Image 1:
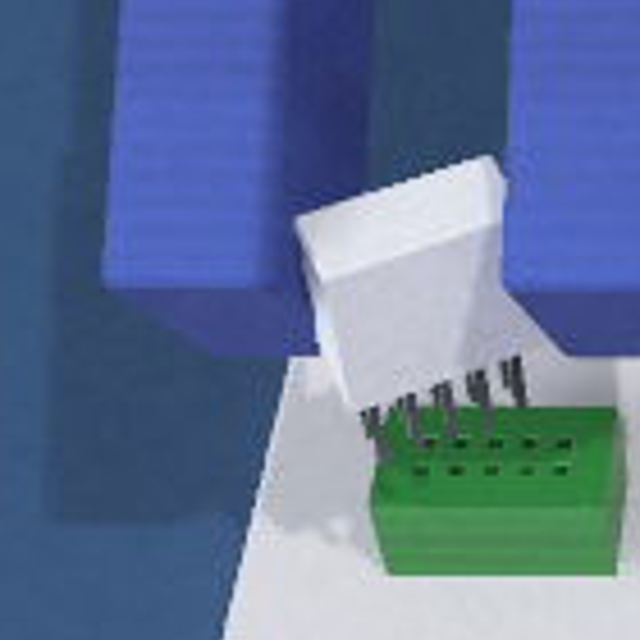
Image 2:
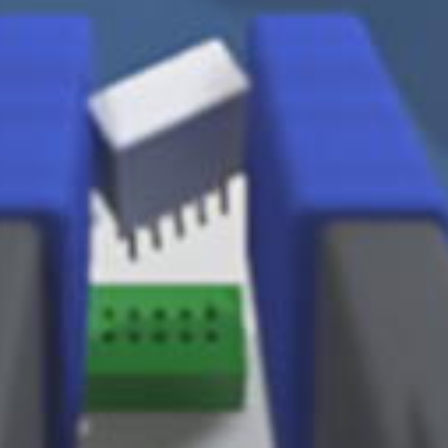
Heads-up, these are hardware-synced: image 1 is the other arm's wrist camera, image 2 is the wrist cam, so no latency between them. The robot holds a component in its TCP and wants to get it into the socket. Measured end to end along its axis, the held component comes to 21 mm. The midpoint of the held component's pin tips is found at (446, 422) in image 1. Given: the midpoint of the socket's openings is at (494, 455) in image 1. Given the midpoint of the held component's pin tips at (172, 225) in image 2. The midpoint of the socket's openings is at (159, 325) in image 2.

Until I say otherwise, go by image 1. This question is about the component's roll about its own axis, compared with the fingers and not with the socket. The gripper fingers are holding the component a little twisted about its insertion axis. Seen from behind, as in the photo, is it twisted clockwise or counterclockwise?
Counterclockwise

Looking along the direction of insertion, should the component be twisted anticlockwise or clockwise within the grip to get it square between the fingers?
clockwise

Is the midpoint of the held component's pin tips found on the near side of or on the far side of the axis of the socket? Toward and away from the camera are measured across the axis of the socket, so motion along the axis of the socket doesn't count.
Near side

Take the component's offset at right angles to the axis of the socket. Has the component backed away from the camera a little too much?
No

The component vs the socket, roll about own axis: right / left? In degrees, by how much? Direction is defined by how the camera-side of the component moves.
29° right

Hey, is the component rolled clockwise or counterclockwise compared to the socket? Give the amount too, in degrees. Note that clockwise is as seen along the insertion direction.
29° counterclockwise

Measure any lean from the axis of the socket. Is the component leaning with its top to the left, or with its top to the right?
Top to the right

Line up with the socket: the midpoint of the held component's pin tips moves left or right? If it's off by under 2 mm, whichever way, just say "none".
Right

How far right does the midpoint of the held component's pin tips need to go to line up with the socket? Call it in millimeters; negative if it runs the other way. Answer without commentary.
2.8

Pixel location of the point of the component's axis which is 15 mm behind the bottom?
(420, 275)

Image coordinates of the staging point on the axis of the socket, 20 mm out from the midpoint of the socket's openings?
(453, 269)

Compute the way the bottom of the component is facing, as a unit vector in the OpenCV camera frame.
[-0.04, 0.66, 0.75]

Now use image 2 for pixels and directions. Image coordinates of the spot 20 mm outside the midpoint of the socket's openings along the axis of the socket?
(160, 210)

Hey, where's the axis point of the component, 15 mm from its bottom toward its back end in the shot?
(169, 132)

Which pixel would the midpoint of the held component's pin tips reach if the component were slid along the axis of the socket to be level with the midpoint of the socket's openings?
(171, 279)

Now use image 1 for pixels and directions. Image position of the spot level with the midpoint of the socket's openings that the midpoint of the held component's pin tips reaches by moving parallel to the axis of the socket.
(467, 508)
